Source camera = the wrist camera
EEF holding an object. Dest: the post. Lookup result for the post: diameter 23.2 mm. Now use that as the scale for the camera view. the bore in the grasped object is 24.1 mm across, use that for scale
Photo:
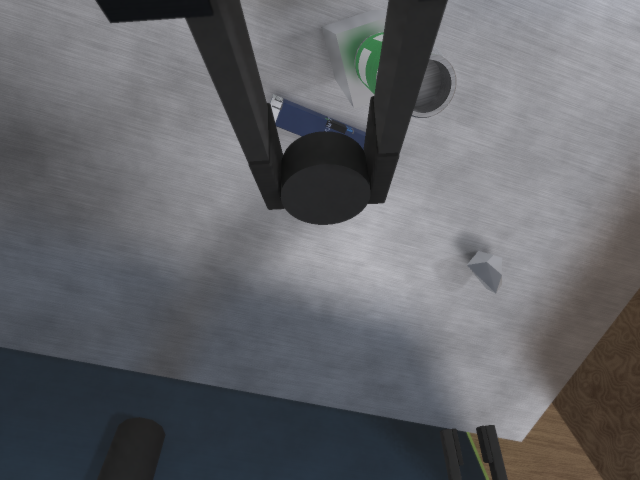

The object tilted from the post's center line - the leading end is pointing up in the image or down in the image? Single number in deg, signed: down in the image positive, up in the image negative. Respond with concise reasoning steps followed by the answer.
Leading end at [323, 164]
10 mm back along its center line: [325, 187]
If it were straight, that would be at [326, 174]
The difference has a component of 13.9 px down in the image
At about 3.15 px/mm, that's 13.9 / 3.15 = 4.4 mm
Its rear end leans asin(4.4 / 10) = 26° that way, so its leading end points up in the image
Final answer: -26
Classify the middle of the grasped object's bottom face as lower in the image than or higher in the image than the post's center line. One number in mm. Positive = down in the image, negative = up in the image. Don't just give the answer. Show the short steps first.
Leading end at [323, 164], post at [426, 86]
Gap along the axis ≈ 36.0 mm
Pushed straight on, it lands at [317, 136]
Its miss has a component of 48.0 px down in the image
Scale that way ≈ 2.68 px/mm
Offset = 48.0 / 2.68 = 17.9 mm
Final answer: 17.9
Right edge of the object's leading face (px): [365, 164]
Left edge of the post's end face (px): [396, 87]
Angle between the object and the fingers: 69°
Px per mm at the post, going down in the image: 2.8
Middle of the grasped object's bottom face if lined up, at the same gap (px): [458, 104]
